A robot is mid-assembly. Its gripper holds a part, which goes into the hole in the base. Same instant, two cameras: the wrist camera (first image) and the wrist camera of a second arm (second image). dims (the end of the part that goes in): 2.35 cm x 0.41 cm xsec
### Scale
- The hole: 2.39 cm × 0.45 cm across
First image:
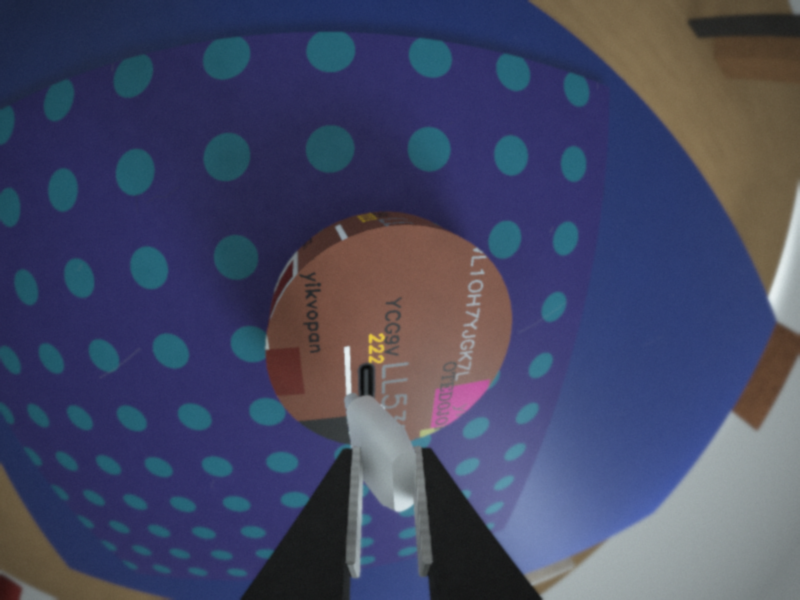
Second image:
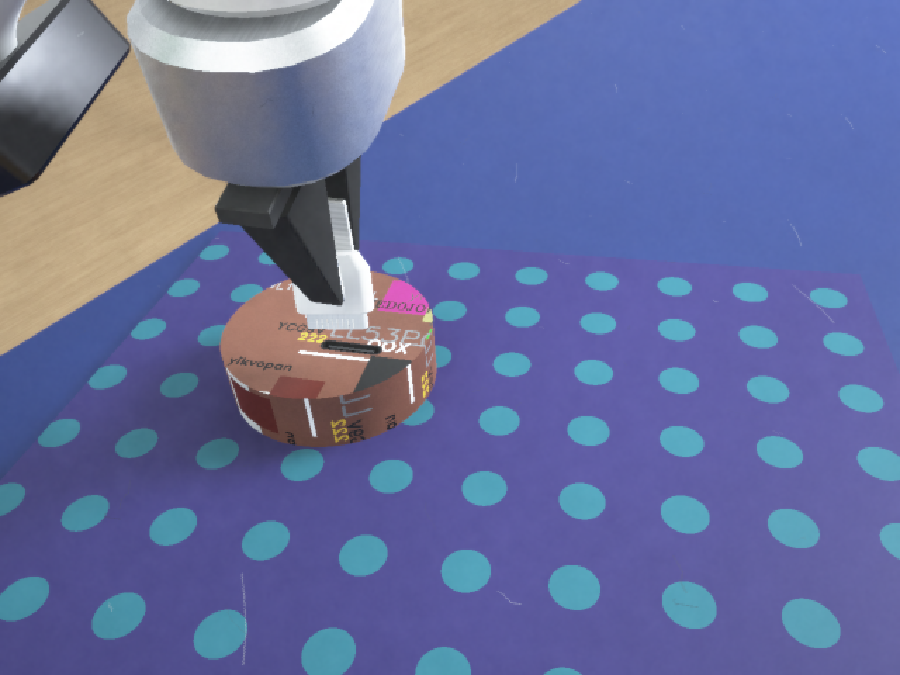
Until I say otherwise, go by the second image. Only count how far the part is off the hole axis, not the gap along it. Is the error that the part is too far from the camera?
No
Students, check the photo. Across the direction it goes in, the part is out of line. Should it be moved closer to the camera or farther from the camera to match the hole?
Farther
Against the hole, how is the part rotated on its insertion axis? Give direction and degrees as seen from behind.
Anticlockwise 2°
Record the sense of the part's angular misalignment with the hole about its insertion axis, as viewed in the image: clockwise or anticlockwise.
anticlockwise
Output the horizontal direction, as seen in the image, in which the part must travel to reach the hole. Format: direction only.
right
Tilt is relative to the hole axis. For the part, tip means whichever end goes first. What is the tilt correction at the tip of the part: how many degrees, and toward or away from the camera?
17° away from the camera
